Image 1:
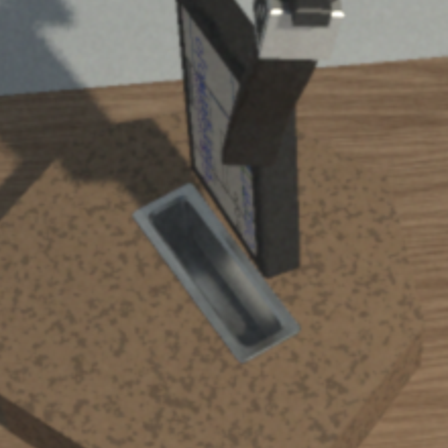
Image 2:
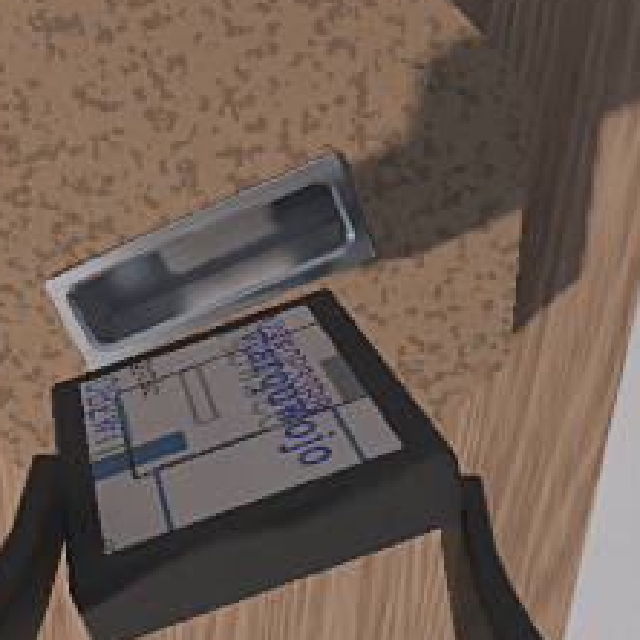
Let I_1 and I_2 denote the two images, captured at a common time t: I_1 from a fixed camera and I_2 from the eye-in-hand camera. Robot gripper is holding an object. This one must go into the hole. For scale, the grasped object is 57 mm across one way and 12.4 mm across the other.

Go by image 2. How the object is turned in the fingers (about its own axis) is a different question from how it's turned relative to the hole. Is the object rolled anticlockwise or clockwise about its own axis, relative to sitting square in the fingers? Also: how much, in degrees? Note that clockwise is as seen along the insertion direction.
Anticlockwise, 19°
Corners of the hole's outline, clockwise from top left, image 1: (148,215), (186,195), (284,325), (245,347)
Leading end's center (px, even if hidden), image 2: (198,363)
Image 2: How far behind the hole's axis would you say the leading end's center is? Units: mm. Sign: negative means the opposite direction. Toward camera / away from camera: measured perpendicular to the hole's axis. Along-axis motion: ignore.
10
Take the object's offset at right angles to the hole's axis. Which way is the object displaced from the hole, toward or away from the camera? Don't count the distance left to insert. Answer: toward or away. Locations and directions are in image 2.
away
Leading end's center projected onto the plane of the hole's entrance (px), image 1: (247,266)
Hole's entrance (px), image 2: (208,268)
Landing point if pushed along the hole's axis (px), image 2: (207,315)
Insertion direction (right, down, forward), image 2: [0.02, -0.48, 0.88]
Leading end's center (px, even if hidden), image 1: (244,216)
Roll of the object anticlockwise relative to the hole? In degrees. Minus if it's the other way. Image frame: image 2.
-7
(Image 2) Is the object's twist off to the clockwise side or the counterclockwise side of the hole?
clockwise
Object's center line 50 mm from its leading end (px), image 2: (246,484)
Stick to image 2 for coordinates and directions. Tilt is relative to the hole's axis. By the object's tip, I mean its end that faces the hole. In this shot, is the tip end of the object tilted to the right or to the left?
It's tilted to the left.
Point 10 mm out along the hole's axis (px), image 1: (213,252)
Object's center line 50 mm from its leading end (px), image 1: (236,87)
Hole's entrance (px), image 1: (215,269)
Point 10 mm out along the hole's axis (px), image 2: (205,282)
